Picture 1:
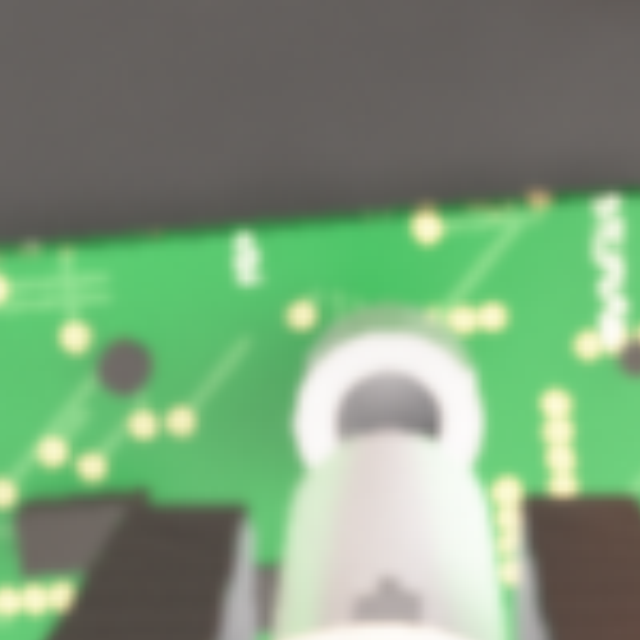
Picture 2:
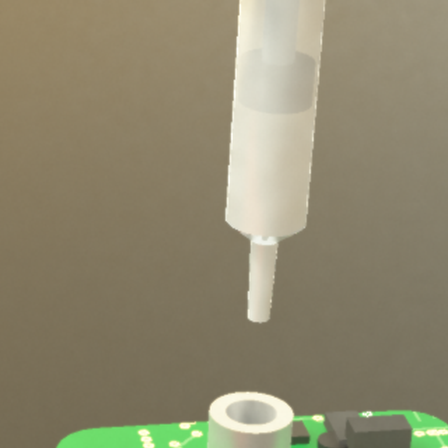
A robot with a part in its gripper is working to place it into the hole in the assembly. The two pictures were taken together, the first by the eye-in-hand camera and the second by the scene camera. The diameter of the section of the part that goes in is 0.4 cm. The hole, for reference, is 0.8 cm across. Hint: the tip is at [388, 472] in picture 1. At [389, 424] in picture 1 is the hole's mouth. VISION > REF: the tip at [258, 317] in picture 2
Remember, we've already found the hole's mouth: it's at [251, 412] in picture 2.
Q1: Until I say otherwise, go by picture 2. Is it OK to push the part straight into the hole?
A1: Yes. It's lined up and straight, so guide it straight in.
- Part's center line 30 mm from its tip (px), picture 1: [388, 590]
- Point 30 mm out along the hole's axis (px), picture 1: [388, 522]
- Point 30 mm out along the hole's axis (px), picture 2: [265, 231]
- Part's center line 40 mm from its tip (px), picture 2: [278, 59]
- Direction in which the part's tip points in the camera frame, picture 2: [-0.07, 0.88, 0.46]
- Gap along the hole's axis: 16.1 mm
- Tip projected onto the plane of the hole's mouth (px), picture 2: [251, 412]
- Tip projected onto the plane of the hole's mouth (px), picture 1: [389, 424]
